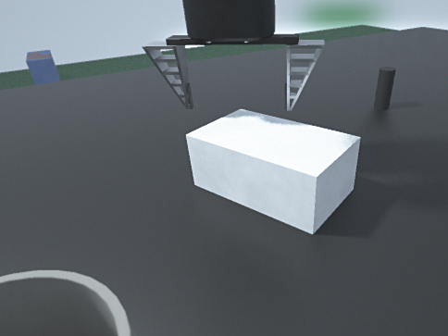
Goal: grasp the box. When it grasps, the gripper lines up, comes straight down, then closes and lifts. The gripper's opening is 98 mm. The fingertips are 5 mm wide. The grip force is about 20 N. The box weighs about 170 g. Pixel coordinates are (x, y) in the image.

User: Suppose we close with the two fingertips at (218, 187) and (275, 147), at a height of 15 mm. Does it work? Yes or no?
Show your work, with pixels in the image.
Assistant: Way in: clear.
The fingers overlap it by 42 mm from their tips.
Width at the pads: 82 mm
Once gripped, the pads press on it head-on.
Weight: about 170 g
Center of mass: (271, 162), 30 mm horizontally from the middle of where it's gripped
The pads can hold that.
Answer: Yes
